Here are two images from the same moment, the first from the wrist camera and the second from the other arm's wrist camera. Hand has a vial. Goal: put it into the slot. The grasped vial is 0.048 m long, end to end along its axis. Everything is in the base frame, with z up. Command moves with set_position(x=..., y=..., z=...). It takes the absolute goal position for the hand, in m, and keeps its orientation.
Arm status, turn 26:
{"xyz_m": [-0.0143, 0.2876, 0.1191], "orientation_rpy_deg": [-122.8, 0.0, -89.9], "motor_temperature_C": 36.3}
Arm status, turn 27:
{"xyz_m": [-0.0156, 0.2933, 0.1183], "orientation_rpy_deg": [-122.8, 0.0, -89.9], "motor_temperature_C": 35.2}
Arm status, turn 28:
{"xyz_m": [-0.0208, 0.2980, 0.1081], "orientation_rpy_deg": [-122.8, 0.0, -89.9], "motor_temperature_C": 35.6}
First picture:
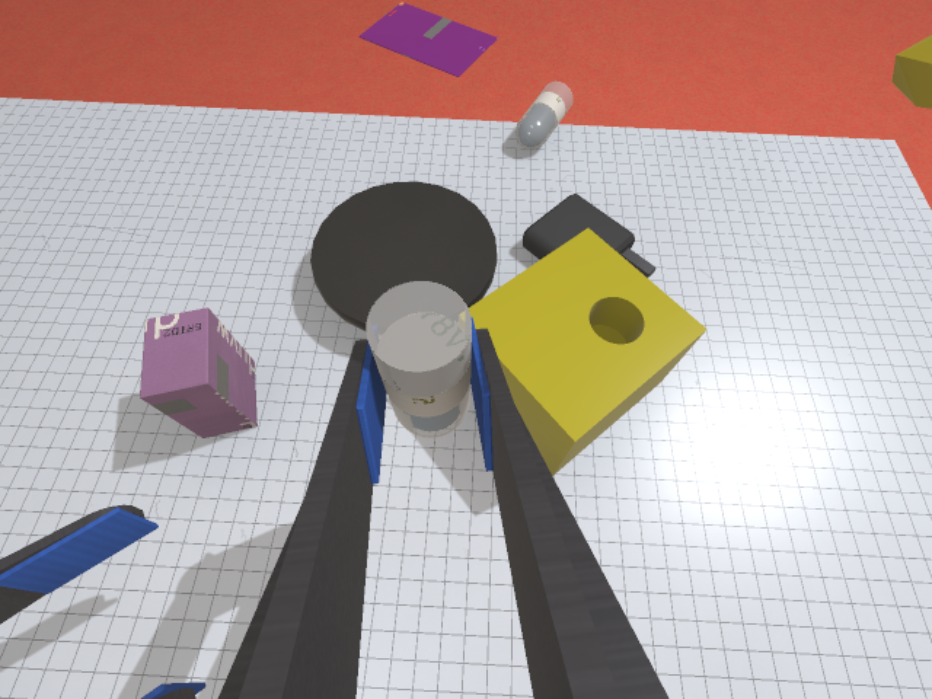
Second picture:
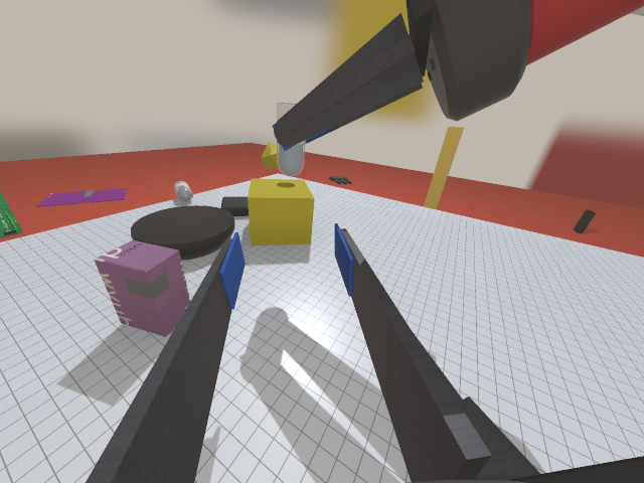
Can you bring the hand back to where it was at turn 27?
set_position(x=-0.0156, y=0.2933, z=0.1183)
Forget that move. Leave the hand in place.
set_position(x=-0.0208, y=0.2980, z=0.1081)
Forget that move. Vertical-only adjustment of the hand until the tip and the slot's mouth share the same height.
set_position(x=-0.0208, y=0.2980, z=0.0781)
